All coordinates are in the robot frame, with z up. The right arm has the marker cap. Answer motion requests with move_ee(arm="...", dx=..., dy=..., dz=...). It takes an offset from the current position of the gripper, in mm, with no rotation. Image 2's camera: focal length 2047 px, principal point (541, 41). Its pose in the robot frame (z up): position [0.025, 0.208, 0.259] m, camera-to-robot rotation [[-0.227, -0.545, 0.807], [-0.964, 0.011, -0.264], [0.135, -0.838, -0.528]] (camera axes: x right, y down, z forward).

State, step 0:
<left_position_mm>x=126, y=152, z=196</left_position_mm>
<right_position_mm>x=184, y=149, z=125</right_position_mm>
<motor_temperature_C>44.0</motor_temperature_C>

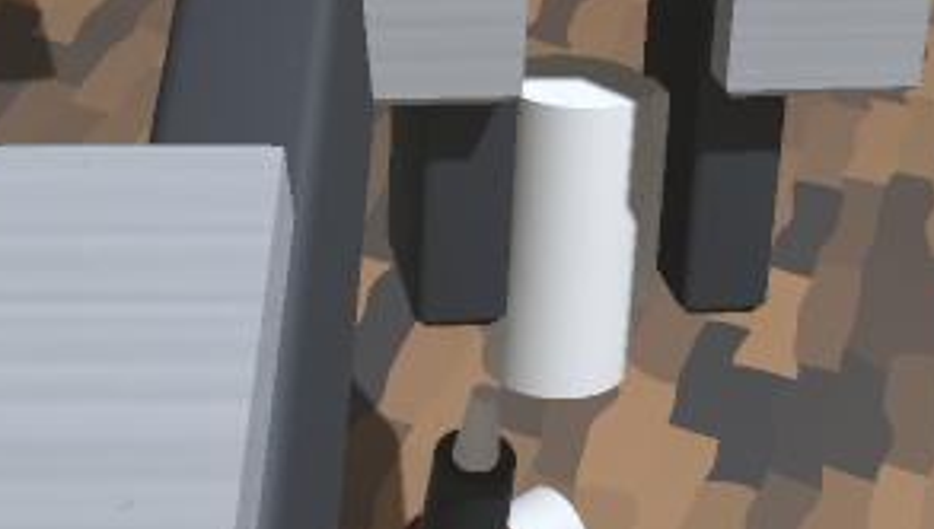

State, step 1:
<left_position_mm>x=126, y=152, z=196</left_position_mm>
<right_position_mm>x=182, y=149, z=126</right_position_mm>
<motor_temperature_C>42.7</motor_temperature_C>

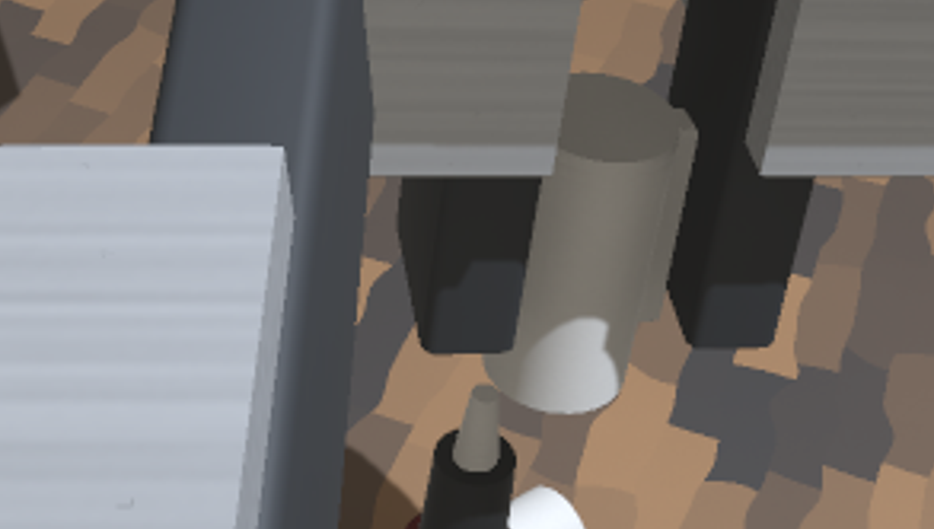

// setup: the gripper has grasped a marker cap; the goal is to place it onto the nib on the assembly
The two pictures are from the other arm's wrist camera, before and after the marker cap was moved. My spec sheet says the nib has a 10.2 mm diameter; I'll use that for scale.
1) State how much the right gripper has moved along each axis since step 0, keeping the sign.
x=-2, y=0, z=1
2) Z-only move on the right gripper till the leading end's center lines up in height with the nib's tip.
move_ee(arm="right", dx=0, dy=0, dz=-7)
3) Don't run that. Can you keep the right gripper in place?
move_ee(arm="right", dx=0, dy=0, dz=0)
